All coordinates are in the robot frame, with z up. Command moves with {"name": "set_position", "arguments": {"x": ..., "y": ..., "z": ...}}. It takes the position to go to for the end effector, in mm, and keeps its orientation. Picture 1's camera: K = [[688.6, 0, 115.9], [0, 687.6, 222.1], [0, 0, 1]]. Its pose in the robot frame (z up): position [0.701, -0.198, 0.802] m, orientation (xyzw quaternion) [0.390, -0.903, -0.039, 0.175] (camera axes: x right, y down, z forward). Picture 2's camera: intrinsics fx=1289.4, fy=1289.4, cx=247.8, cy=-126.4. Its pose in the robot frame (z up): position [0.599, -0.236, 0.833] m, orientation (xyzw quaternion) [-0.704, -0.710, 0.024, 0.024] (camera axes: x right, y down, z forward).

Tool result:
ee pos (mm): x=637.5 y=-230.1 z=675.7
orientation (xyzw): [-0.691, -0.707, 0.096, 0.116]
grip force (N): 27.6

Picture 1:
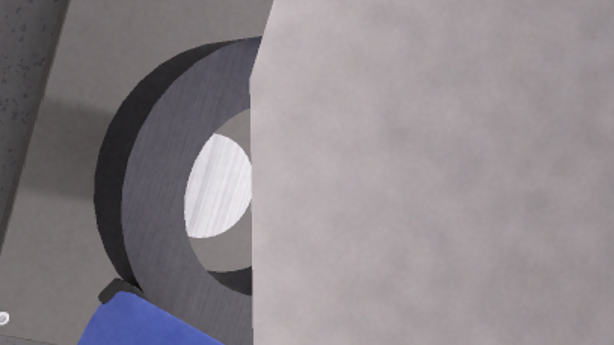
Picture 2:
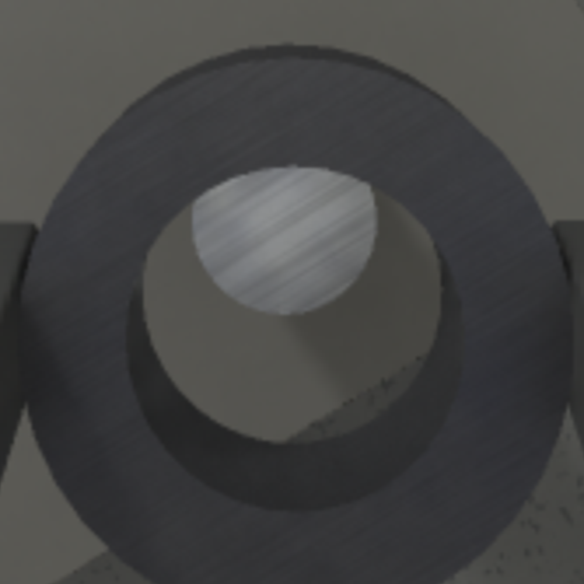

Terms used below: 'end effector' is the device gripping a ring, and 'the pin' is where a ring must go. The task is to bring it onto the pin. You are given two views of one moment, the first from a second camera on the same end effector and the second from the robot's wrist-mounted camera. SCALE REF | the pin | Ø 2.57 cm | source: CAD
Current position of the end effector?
x=637.5 y=-230.1 z=675.7

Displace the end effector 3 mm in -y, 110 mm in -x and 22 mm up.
{"name": "set_position", "arguments": {"x": 527.5, "y": -233.1, "z": 697.7}}
